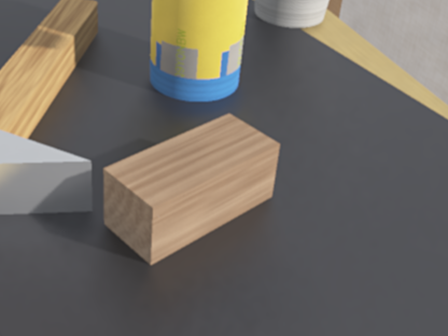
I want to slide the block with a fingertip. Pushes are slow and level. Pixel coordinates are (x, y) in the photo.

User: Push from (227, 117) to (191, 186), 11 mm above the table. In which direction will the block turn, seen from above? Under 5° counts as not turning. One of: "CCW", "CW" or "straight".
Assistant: CW
